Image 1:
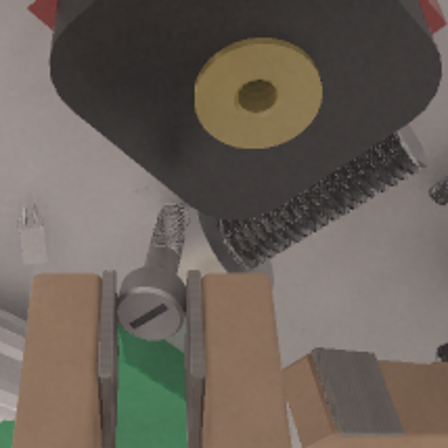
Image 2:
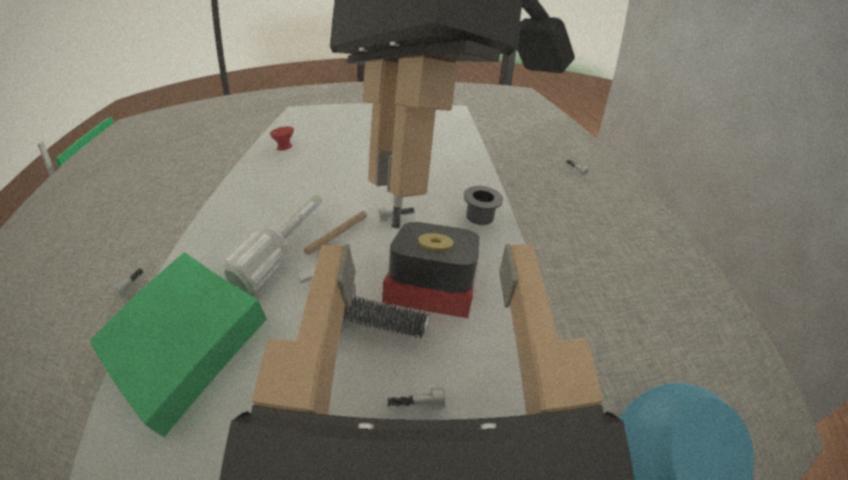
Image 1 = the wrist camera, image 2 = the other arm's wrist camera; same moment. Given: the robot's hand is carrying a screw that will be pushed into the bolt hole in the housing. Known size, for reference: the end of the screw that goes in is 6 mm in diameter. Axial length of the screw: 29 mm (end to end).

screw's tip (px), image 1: (174, 215)
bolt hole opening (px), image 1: (258, 98)
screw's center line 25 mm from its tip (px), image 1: (152, 302)
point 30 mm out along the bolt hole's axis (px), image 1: (274, 216)
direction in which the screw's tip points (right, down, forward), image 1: [0.17, -0.61, 0.77]
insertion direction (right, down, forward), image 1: [0.01, -0.71, 0.70]
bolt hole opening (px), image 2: (435, 240)
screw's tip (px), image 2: (395, 227)
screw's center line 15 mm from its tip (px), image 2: (397, 203)
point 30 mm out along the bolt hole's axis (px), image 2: (441, 194)
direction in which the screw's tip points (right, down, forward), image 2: [-0.10, 0.97, 0.21]
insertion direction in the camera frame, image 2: [-0.10, 0.91, 0.41]
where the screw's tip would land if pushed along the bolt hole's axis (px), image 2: (394, 237)
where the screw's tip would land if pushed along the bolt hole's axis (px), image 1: (173, 192)
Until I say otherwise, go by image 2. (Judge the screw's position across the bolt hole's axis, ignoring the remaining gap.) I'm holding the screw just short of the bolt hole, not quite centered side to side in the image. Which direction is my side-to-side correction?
Rightward.
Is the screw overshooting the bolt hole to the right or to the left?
left
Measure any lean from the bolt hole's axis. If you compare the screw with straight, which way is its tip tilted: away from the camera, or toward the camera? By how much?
Toward the camera, 12 degrees
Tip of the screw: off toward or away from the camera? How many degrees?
Toward, 12°
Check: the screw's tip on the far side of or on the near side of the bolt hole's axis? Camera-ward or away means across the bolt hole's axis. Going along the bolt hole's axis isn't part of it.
near side
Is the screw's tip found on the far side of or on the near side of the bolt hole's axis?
near side
